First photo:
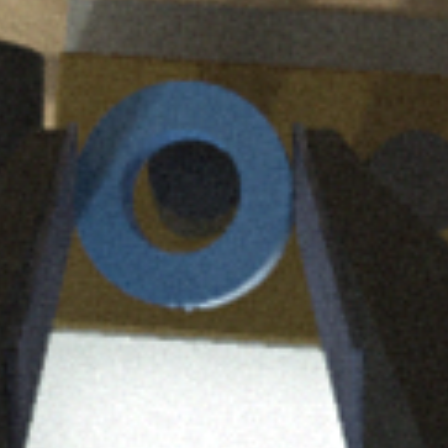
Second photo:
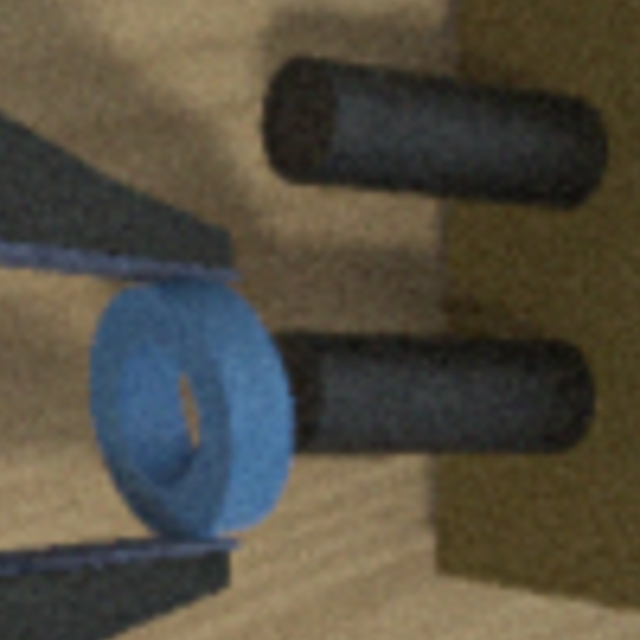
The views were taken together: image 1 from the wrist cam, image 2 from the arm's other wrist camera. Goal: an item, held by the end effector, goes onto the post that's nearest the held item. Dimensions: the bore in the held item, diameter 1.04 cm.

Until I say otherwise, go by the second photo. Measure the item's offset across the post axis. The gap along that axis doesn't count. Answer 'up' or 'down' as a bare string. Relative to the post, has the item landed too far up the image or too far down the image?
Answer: down
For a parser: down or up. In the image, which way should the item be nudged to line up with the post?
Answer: up
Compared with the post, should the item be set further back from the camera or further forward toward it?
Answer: Further back
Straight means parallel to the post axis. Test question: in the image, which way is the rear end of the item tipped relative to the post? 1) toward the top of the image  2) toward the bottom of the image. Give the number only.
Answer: 2
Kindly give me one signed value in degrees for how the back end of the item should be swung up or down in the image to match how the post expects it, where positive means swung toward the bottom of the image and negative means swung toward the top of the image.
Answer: -9.8°
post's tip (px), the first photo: (198, 167)
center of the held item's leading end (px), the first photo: (190, 197)
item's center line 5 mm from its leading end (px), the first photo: (180, 190)
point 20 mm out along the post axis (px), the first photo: (201, 137)
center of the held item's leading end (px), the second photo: (219, 403)
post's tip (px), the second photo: (286, 393)
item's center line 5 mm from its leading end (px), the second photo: (160, 415)
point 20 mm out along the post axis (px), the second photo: (49, 390)
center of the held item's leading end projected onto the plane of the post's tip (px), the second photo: (313, 404)
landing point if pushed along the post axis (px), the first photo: (189, 206)
